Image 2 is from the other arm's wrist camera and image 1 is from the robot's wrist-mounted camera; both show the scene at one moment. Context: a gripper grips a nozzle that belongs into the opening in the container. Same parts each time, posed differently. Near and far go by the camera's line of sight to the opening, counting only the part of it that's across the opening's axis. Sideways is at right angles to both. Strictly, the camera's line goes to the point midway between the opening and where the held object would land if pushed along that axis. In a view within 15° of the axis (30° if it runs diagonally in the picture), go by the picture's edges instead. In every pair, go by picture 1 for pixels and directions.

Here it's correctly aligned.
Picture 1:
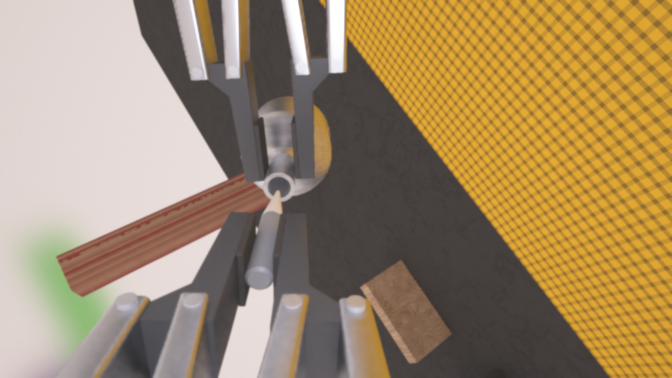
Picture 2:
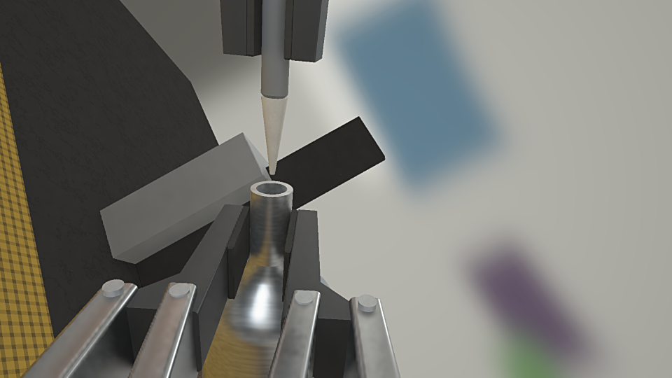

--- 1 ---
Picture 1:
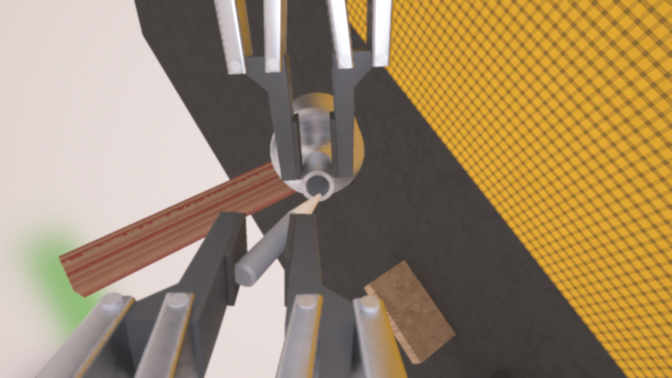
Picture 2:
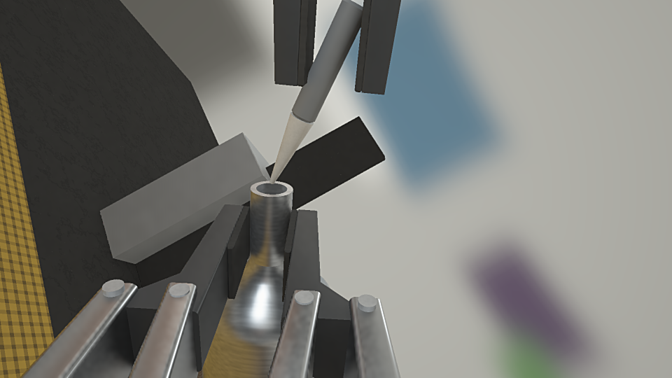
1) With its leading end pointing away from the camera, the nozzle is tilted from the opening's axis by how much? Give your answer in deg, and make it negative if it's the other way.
0
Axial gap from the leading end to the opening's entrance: 0.5 mm

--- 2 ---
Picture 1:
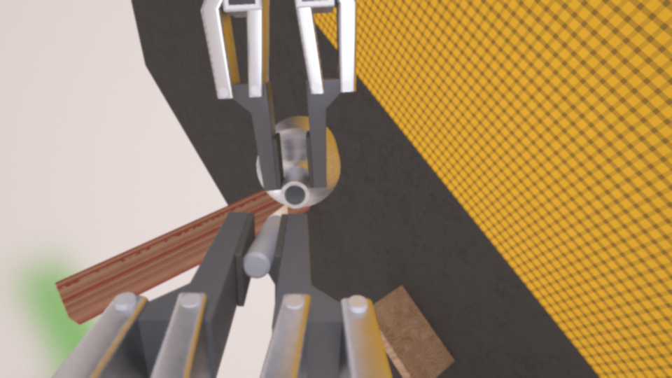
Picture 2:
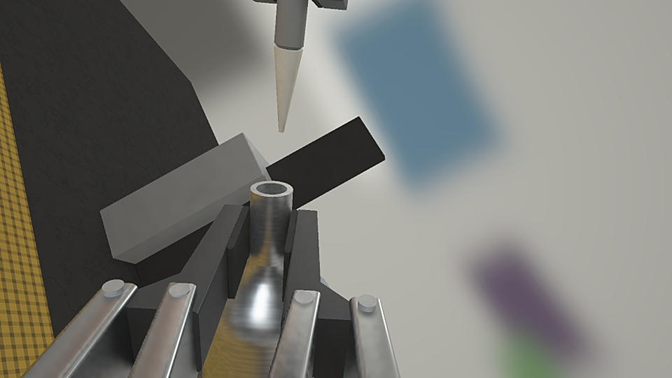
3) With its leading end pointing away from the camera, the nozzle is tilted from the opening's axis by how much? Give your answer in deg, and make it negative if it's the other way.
6
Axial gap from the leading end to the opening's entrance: 21.2 mm

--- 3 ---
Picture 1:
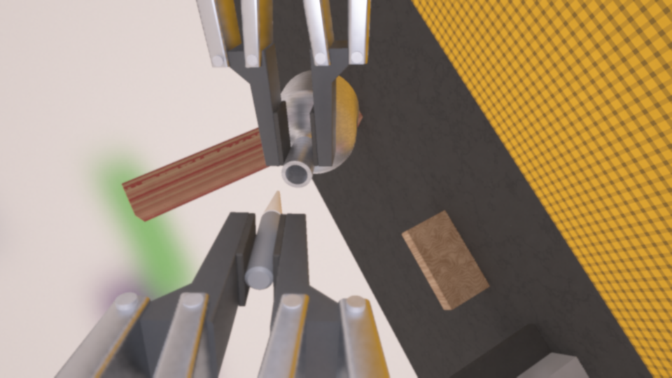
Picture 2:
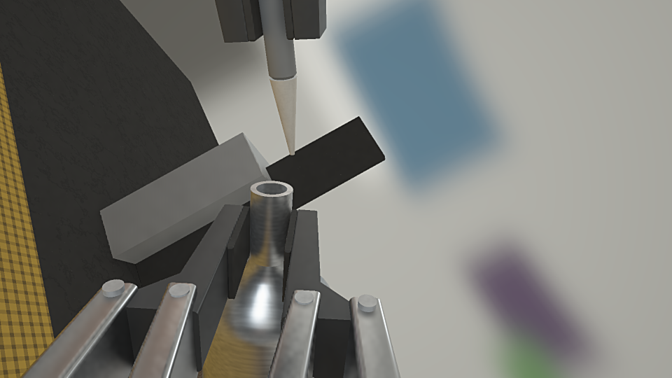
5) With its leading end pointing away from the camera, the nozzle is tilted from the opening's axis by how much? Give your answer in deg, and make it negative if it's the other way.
11
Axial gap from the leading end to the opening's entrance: 12.5 mm

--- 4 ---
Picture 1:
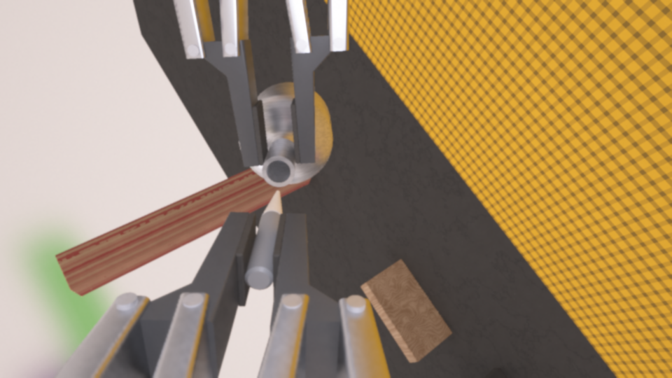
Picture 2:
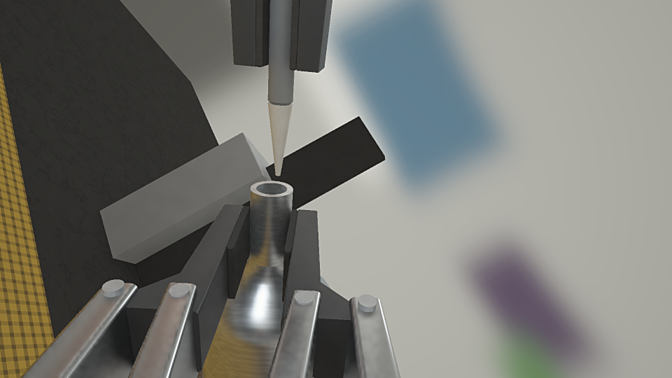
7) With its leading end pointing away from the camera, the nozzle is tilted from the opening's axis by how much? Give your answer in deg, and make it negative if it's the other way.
0
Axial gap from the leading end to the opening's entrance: 1.7 mm
